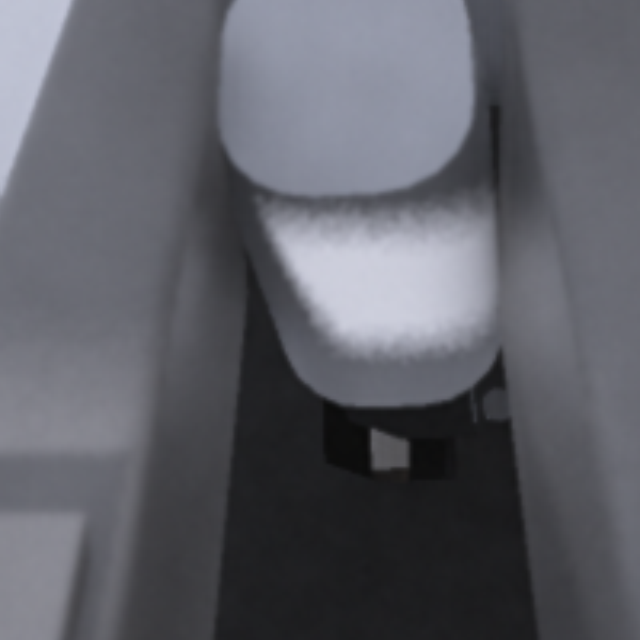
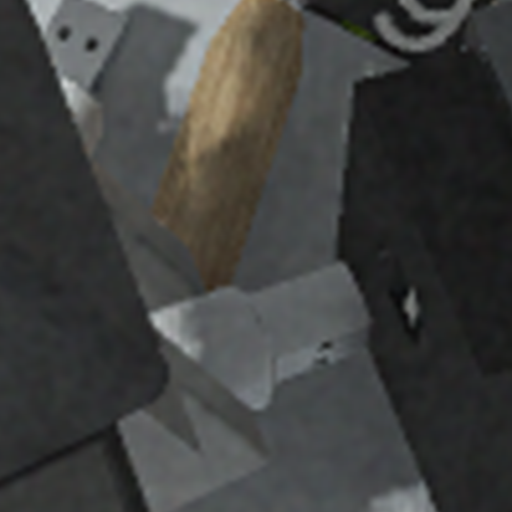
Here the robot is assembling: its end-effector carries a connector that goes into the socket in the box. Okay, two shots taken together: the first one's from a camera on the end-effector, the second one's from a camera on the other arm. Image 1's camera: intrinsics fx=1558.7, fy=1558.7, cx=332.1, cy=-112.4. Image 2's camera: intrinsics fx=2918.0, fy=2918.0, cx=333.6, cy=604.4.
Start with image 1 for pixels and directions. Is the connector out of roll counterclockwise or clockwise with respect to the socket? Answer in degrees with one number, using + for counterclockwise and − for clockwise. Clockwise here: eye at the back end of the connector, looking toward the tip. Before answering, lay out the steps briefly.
Across its tip, its midline runs from x=349, y=375 to x=472, y=369
Matched to the socket, that would run from x=349, y=377 to x=472, y=367
So it's rolled about 2° clockwise
=> -2
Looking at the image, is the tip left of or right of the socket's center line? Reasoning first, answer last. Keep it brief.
Tip at x=410, y=372, socket at x=387, y=411
Gap along the axis ≈ 5.2 mm
Pushed straight in, it lands at x=409, y=410
Its miss has a component of 21.7 px right
Scale that way ≈ 16.26 px/mm
Offset = 21.7 / 16.26 = 1.3 mm
=> right
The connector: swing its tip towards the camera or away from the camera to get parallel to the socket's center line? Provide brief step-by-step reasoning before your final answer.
Tip at x=410, y=372
30 mm back along its center line: x=356, y=121
If it were straight, that would be at x=418, y=69
The difference has a component of 50.3 px towards the camera
At about 18.43 px/mm, that's 50.3 / 18.43 = 2.7 mm
Its back end leans asin(2.7 / 30) = 5° that way, so its tip points away from the camera
=> towards
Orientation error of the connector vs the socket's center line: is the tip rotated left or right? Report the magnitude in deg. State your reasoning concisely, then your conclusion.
Tip at x=410, y=372
30 mm back along its center line: x=356, y=121
If it were straight, that would be at x=418, y=69
The difference has a component of 61.2 px left
At about 22.45 px/mm, that's 61.2 / 22.45 = 2.7 mm
Its back end leans asin(2.7 / 30) = 5° that way, so its tip points right
=> right, 5°
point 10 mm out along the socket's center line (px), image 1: x=388, y=334
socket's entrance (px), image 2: x=405, y=304
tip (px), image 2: x=355, y=308
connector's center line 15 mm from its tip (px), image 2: x=226, y=354
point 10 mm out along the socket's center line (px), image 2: x=316, y=331
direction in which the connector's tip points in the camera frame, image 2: [0.89, -0.35, 0.30]
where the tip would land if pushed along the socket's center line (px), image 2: x=401, y=294
